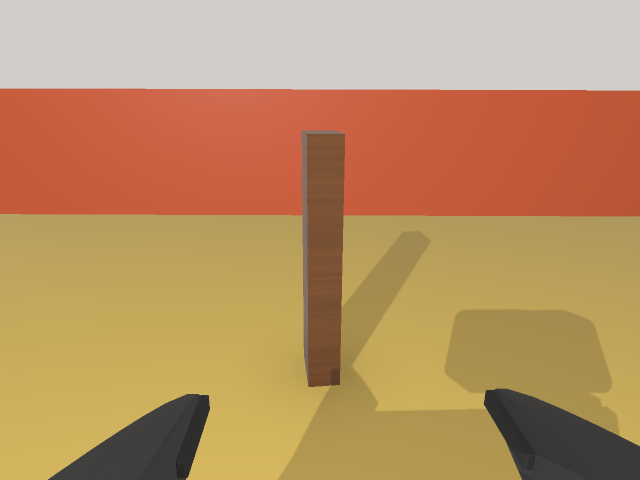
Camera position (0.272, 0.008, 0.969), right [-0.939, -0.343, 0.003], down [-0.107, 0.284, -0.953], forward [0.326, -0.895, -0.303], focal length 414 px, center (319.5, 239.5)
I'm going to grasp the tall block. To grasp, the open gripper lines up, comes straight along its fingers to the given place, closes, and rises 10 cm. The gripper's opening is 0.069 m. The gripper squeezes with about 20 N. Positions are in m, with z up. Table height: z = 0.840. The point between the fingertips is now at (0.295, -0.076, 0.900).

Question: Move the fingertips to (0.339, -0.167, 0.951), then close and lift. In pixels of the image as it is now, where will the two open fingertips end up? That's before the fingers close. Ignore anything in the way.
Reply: (234, 152) and (388, 152)

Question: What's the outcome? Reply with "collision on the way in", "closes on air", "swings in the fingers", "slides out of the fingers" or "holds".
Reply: holds

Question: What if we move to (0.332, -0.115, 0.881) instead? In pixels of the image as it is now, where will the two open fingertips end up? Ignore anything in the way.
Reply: (188, 354) and (370, 351)

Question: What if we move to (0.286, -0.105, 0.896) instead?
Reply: (290, 358) and (511, 355)

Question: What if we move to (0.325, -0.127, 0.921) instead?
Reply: (214, 245) and (401, 244)

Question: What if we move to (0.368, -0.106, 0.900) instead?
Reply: (89, 303) and (275, 301)

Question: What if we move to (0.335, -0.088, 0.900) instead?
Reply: (119, 345) and (343, 342)

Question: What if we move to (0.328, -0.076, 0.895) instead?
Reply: (107, 386) and (354, 382)

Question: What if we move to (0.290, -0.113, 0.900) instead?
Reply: (286, 332) and (496, 330)
